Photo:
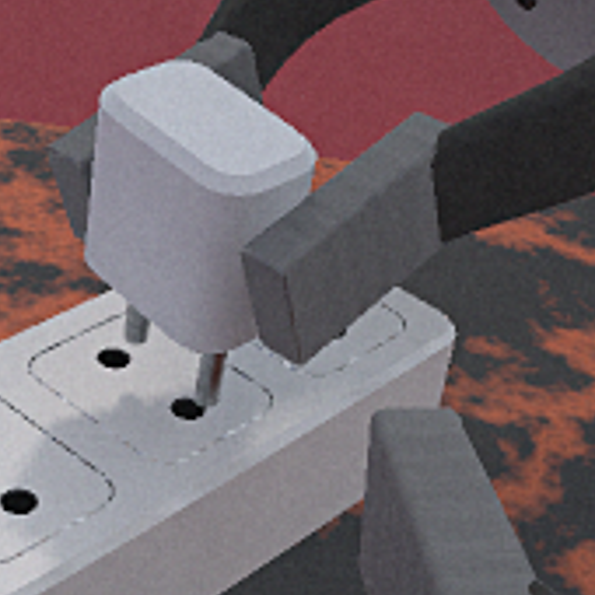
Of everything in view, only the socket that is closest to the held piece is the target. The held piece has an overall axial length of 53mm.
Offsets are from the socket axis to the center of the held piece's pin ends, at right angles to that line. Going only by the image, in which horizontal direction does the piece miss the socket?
Rightward
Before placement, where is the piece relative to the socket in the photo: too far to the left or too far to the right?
It's too far to the right.
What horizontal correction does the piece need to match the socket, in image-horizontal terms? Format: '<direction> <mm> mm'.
left 3.2 mm
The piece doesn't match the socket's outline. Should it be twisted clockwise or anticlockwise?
anticlockwise
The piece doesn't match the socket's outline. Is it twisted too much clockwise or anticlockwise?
clockwise
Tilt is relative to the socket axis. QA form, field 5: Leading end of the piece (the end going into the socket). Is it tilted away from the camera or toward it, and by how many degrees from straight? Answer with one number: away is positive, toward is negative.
6°
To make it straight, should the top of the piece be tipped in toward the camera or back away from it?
It should be tipped 6 degrees back away from the camera.
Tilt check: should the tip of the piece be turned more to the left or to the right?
right
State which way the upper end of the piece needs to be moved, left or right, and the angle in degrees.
Left, 2 degrees
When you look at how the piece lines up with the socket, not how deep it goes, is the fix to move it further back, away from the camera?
Yes
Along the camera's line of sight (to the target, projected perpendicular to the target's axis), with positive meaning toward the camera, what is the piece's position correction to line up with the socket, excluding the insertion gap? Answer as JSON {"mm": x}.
{"mm": -4.2}
